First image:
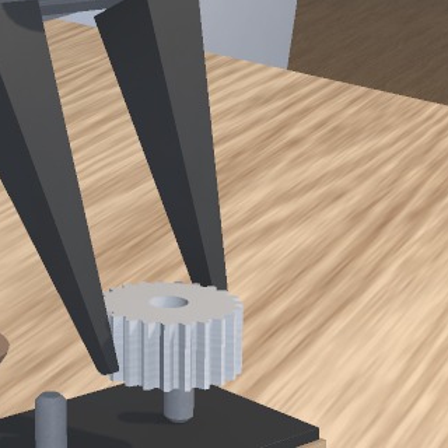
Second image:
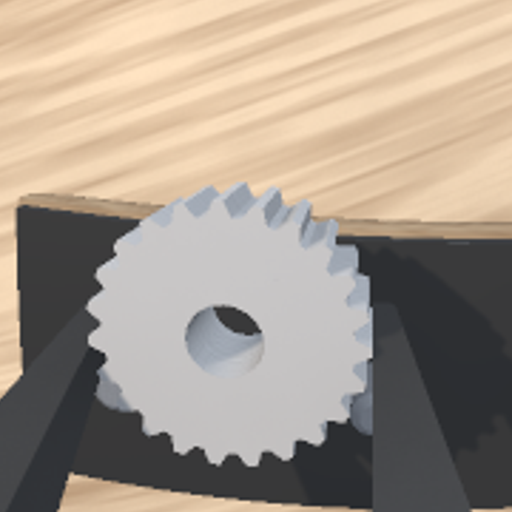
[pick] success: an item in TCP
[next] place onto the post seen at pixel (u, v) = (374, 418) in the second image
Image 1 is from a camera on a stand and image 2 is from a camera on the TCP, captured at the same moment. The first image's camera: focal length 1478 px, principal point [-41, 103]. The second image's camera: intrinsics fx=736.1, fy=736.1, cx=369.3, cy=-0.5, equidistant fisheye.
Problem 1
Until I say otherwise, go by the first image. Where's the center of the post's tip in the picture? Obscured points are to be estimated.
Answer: [50, 394]

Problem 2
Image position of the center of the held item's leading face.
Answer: [168, 365]

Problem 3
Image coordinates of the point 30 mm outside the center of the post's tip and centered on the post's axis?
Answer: [49, 310]

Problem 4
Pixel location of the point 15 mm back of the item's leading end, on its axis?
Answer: [168, 322]

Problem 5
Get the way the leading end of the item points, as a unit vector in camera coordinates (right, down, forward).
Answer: [0.02, 0.99, 0.17]

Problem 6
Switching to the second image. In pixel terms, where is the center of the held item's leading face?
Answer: [246, 303]

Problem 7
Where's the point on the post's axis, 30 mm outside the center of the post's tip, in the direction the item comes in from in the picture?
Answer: [375, 488]

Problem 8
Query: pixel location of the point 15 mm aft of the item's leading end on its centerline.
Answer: [232, 328]

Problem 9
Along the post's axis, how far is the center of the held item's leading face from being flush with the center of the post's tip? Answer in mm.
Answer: 13.3 mm

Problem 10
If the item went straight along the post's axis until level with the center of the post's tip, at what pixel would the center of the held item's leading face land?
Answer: [256, 285]

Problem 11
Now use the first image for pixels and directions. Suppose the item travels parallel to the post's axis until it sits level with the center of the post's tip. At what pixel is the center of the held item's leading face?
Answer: [167, 403]

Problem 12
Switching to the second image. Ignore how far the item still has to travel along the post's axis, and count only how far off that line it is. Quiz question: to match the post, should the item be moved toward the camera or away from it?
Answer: Away from it

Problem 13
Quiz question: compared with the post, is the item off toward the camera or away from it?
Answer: Toward it

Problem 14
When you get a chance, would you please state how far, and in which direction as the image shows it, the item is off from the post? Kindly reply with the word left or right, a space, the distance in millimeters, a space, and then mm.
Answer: left 30.3 mm

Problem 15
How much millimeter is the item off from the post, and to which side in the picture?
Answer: 30.3 mm to the left

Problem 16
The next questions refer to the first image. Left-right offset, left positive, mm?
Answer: -39.4 mm

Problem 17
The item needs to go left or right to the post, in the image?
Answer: Left
